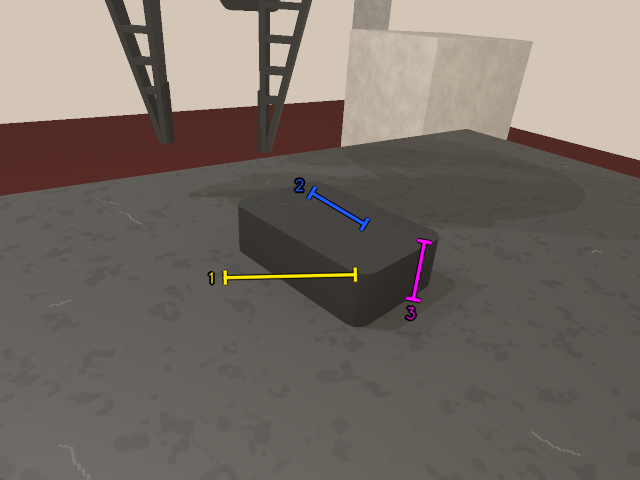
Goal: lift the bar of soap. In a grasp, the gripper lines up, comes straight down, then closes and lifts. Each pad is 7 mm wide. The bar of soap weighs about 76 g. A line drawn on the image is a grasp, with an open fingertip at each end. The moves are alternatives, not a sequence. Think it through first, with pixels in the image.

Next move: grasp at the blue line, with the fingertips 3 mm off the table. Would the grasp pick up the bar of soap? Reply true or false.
Open fingertips: [311, 192] and [364, 224]
Way in: clear.
Between the pads: nothing. They close 11 mm to the side of it.
Answer: false

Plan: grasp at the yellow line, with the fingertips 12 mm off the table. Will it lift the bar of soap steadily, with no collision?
Open fingertips: [225, 277] and [355, 274]
Way in: a finger hits the bar of soap at [360, 255].
Answer: No.
